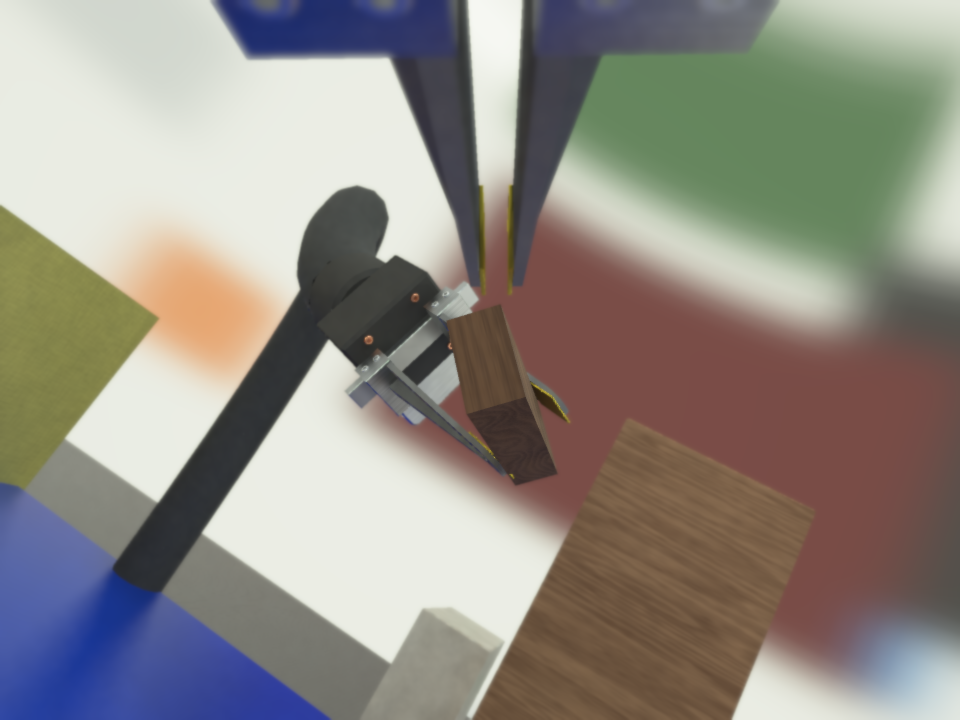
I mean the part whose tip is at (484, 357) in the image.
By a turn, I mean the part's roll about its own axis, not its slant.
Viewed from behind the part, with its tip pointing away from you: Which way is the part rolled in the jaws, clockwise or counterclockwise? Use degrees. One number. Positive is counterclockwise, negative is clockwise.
31
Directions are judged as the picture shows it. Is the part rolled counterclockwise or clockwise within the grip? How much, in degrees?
31° clockwise
